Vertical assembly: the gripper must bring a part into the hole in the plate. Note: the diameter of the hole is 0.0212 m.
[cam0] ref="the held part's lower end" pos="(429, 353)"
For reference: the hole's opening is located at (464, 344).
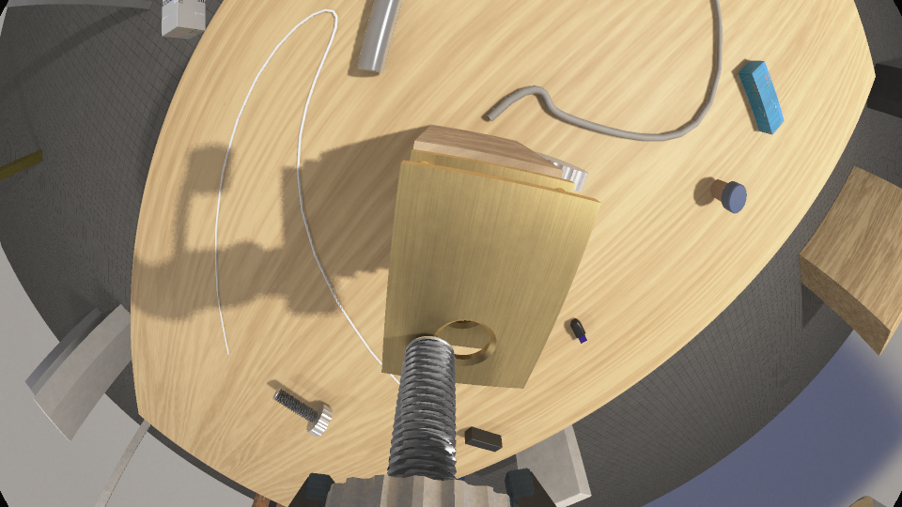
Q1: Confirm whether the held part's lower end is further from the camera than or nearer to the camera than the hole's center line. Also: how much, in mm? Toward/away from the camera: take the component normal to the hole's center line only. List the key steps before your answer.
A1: Tip at (429, 353), hole at (464, 344)
Gap along the axis ≈ 1.7 mm
Pushed straight in, it lands at (430, 350)
Its miss has a component of 6.9 px further from the camera
Scale that way ≈ 1.81 px/mm
Offset = 6.9 / 1.81 = 3.8 mm
So: Further, 3.8 mm
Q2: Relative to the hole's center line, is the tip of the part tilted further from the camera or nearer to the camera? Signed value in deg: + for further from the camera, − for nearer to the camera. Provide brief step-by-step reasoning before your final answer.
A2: If it were straight, the part would be seen about 45° from end-on
It's seen about 44° from end-on
Its rear end leans 45 - 44 = 1° nearer to the camera, so its tip points further from the camera
So: +1
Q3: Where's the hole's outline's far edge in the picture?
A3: (463, 362)
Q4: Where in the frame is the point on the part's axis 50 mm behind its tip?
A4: (422, 469)
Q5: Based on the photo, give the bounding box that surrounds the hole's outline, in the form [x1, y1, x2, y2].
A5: [437, 323, 491, 362]
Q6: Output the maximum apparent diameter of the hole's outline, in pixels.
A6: 54 px
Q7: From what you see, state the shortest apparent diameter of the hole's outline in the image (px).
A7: 39 px
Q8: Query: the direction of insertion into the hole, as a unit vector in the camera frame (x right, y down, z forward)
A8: [0.01, -0.45, 0.89]
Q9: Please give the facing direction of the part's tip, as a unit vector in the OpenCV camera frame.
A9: [0.00, -0.43, 0.90]
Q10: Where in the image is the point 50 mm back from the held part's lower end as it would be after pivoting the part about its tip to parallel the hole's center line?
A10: (420, 470)
